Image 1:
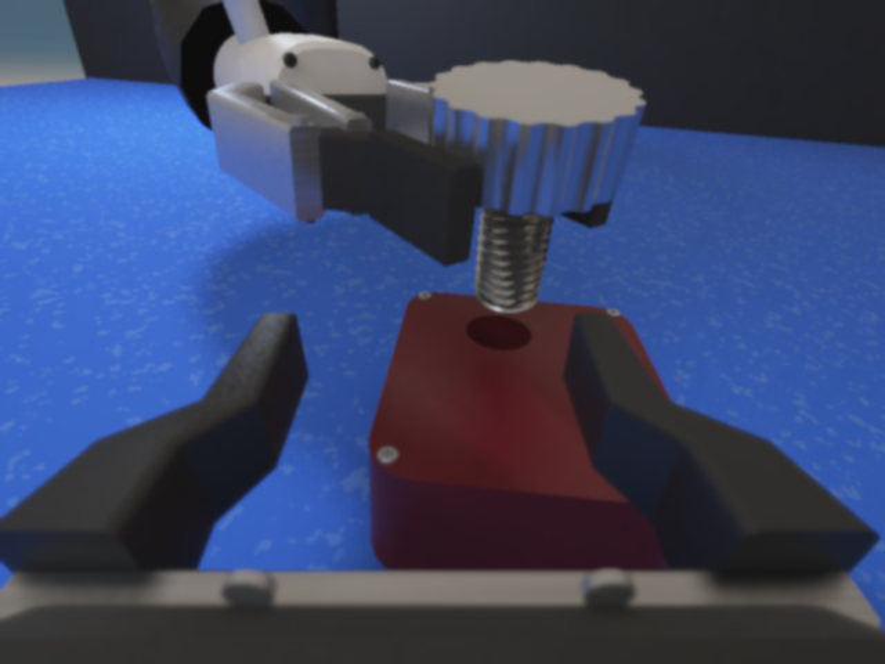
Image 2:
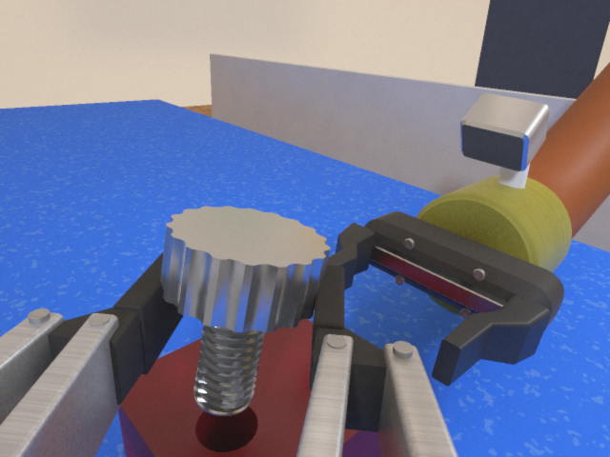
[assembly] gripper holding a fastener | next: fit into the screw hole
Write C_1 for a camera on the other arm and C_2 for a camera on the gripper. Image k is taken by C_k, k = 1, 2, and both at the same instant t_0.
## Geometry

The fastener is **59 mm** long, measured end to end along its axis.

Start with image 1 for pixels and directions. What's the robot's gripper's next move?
Tilt the fastener's rear end 11° to the far side, pivoting on its leading end. Shift the fastener 0.6 mm left and 0.8 mm to the near side. Then slide it straight in.
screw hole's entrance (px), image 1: [498, 331]
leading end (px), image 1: [505, 294]
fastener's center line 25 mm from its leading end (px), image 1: [516, 222]
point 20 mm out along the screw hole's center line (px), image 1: [507, 275]
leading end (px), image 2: [223, 396]
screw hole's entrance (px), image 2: [227, 425]
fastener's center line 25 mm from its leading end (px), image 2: [234, 331]
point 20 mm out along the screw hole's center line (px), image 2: [225, 380]
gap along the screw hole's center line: 13.0 mm
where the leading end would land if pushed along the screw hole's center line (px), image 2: [224, 425]
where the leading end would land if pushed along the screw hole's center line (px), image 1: [500, 330]
